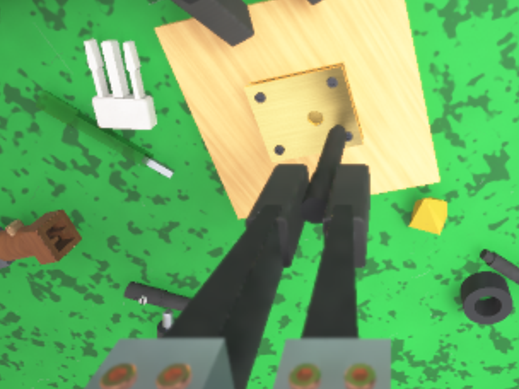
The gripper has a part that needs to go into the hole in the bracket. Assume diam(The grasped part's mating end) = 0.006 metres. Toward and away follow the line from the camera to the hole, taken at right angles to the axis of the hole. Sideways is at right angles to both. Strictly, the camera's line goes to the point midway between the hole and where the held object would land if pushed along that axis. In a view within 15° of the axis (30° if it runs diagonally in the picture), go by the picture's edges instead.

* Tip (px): [338, 130]
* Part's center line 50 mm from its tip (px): [322, 187]
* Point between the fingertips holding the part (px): [323, 185]
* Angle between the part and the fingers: 1°
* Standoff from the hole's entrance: 3 mm
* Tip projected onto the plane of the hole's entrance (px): [339, 128]
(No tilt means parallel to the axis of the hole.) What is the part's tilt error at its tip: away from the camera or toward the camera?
The tip is off by 2° away from the camera.
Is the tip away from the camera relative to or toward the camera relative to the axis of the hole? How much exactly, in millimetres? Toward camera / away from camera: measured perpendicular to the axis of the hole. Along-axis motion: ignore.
Away, 1 mm
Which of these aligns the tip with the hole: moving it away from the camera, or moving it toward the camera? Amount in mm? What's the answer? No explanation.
Toward, 1 mm
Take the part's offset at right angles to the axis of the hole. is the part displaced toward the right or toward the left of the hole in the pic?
toward the right
